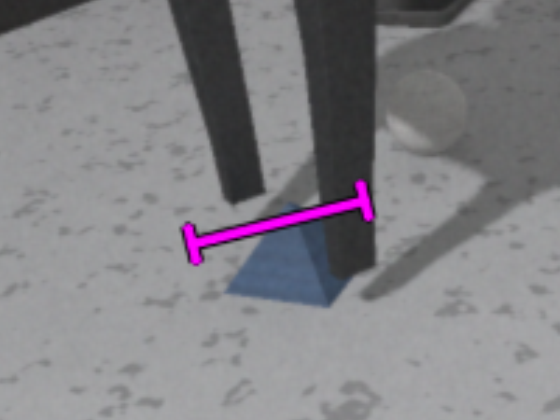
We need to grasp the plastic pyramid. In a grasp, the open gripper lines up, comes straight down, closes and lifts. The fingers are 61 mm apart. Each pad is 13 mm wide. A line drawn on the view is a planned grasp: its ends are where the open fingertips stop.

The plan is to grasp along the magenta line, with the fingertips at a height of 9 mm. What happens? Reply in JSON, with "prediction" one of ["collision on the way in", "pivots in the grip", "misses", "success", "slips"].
{"prediction": "slips"}
